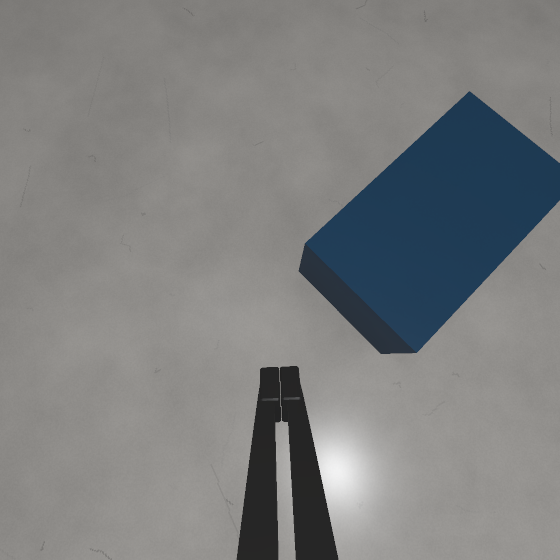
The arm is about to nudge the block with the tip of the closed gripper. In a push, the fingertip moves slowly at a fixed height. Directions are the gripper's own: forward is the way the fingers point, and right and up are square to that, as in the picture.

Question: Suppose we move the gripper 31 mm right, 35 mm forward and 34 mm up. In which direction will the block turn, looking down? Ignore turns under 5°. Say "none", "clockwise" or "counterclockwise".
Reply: clockwise

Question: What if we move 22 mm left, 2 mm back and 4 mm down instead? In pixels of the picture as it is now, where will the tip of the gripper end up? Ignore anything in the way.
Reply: (223, 391)

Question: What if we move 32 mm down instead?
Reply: (281, 427)

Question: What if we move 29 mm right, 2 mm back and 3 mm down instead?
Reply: (356, 382)
